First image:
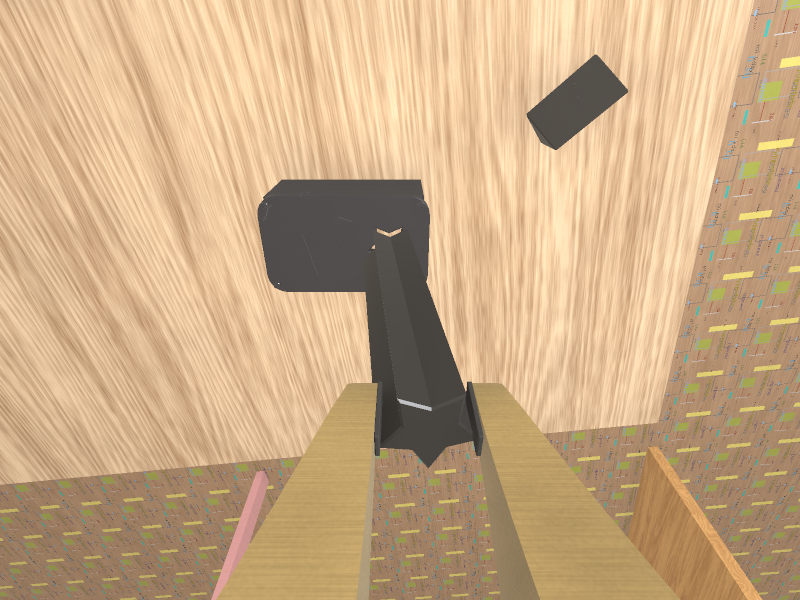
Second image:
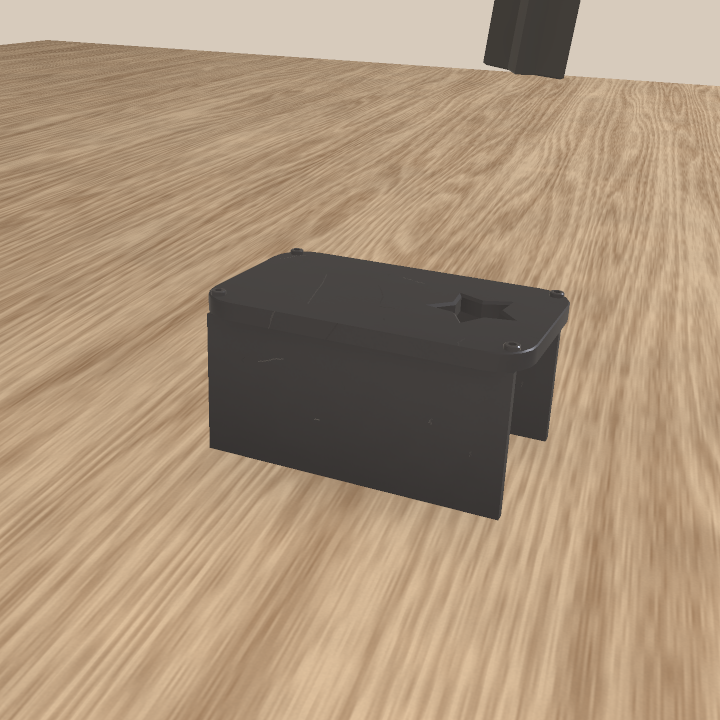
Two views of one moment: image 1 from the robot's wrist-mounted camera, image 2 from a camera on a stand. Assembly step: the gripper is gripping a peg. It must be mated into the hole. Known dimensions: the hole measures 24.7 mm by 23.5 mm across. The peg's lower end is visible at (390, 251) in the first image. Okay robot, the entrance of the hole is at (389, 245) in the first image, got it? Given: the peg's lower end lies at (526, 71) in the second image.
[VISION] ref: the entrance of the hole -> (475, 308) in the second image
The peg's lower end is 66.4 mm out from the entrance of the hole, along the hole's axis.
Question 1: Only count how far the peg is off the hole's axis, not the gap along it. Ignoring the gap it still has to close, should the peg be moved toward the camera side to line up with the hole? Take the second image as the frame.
Yes
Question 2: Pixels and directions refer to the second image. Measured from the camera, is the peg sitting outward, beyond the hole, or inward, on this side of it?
Outward
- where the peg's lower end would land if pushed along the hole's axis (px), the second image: (504, 288)
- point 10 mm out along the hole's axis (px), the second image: (477, 275)
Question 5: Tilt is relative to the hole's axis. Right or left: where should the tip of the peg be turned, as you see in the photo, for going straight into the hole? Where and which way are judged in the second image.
right
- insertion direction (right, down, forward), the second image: [-0.04, 0.93, 0.38]
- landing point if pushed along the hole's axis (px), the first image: (392, 207)
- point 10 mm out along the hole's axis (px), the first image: (388, 251)
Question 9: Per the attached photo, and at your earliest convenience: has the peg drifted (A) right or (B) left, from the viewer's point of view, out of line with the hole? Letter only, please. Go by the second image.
A
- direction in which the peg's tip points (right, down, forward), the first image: [-0.11, -0.49, 0.87]
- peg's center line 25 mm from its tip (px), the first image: (395, 276)
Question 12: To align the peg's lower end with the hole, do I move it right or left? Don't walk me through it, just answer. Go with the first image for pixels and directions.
left
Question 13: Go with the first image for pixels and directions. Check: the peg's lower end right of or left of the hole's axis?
right
